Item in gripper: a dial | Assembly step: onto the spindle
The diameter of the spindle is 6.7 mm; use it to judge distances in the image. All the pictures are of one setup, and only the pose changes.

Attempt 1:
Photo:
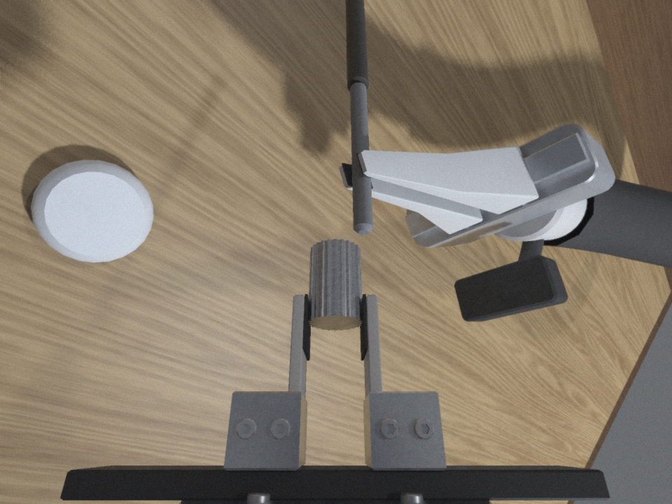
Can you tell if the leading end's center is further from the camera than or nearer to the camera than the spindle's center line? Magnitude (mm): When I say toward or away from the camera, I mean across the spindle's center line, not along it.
Nearer, 1.8 mm

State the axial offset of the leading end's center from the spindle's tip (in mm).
7.5 mm

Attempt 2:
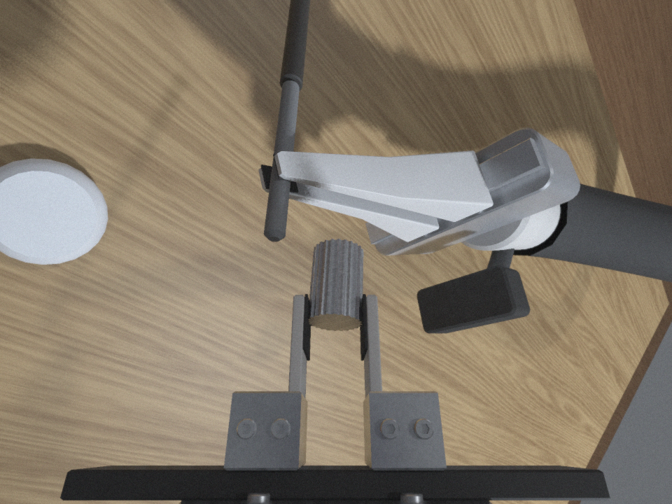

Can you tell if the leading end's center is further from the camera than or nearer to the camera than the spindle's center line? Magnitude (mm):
Further, 4.1 mm

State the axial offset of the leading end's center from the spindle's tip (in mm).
0.6 mm

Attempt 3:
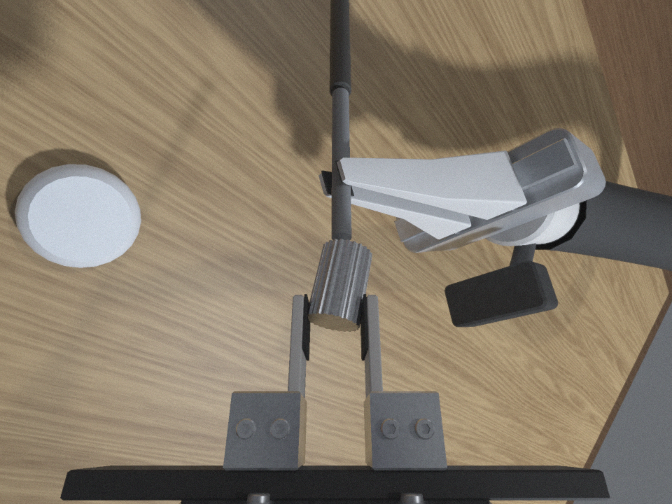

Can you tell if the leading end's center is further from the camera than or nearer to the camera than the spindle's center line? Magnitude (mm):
Nearer, 0.5 mm

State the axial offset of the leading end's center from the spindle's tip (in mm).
3.8 mm

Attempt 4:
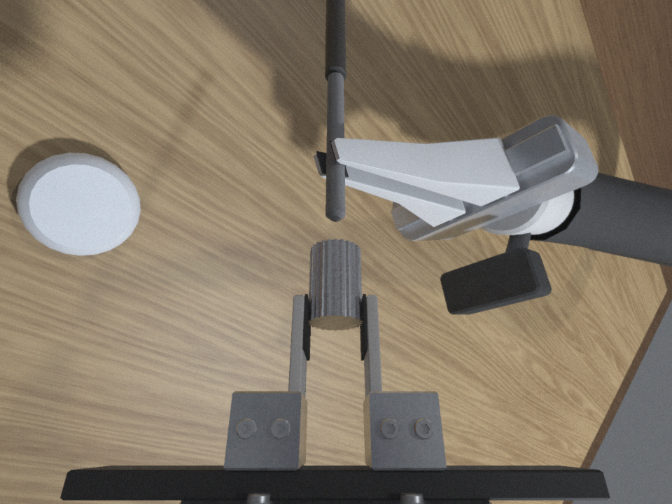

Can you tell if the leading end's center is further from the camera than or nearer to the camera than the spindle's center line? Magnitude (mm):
0.0 mm

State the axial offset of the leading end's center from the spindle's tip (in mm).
11.9 mm

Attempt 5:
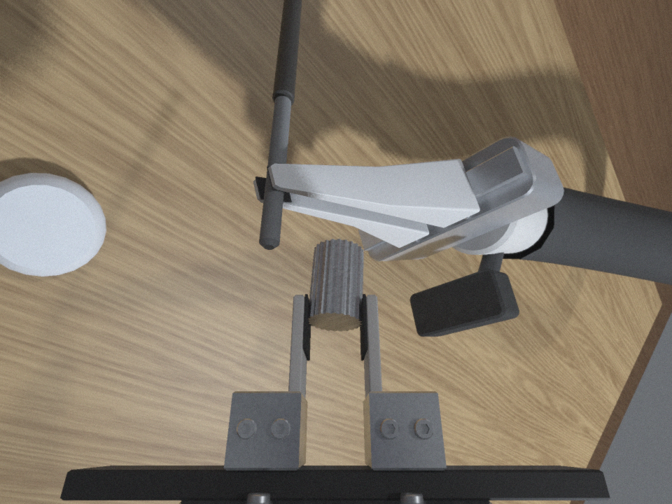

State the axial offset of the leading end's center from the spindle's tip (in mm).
1.6 mm

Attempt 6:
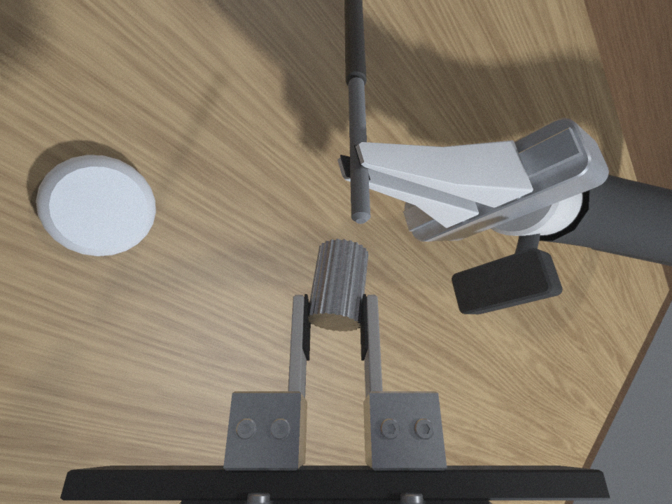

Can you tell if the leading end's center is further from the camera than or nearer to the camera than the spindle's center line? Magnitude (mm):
Nearer, 3.2 mm

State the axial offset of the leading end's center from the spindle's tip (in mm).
13.3 mm

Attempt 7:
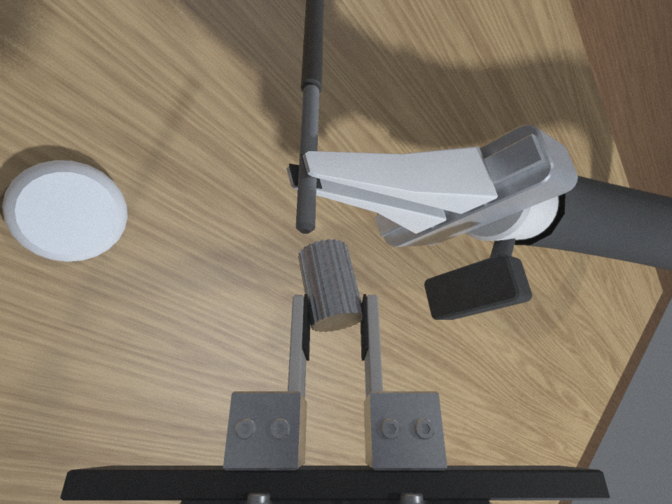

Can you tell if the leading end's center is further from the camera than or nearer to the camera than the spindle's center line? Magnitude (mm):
Nearer, 4.2 mm

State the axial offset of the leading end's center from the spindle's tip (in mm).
9.8 mm

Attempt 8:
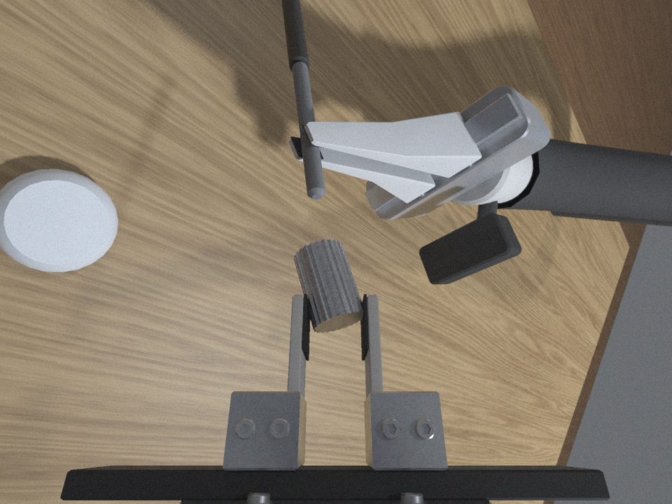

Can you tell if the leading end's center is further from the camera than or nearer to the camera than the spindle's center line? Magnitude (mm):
Nearer, 4.2 mm

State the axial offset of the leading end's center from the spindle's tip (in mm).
24.3 mm
